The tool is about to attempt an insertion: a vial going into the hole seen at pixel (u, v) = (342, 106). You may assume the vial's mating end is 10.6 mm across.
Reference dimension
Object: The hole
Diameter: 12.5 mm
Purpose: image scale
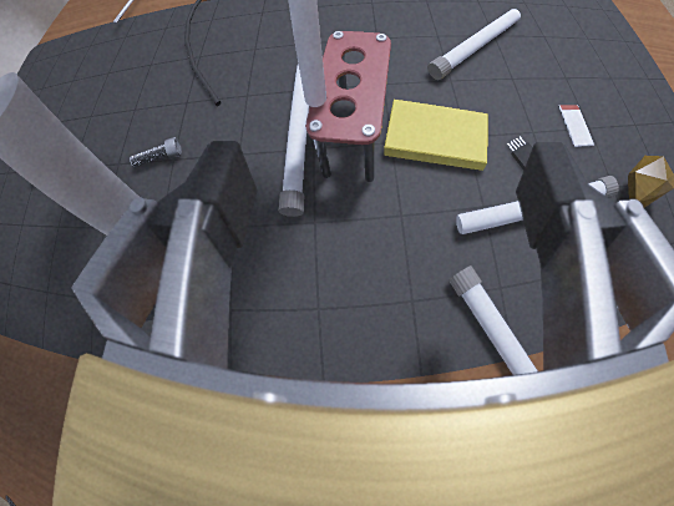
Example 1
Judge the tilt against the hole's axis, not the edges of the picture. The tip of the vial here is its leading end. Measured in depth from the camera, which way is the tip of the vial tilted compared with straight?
Toward the camera
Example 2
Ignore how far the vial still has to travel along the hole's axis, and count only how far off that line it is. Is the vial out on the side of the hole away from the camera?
Yes
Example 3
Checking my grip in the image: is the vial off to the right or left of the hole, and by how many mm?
Left, 12 mm
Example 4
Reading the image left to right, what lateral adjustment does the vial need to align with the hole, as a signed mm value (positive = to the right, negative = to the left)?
+12 mm
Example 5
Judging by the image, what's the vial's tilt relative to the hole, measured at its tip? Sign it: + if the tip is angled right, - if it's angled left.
-2°
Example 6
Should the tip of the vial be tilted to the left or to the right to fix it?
The tip should be tilted to the right.
